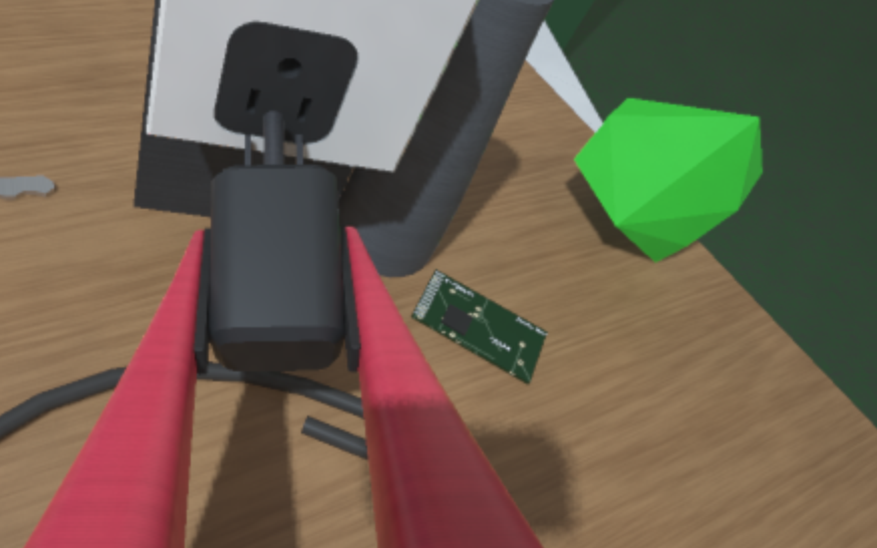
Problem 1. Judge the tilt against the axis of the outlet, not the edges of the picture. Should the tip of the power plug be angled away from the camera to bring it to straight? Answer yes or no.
yes
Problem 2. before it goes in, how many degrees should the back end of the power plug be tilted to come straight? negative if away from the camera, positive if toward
+15.6°
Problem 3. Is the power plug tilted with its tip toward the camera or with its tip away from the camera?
It's tilted 15.6° with its tip toward the camera.
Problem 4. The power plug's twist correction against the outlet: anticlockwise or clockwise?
The twist correction is clockwise.
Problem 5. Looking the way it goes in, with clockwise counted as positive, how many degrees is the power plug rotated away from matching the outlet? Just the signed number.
-13.7
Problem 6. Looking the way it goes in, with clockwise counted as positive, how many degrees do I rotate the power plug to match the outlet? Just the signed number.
+13.7
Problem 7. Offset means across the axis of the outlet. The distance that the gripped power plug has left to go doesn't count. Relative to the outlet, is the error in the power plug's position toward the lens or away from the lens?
Away from the lens
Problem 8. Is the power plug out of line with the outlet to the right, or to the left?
left
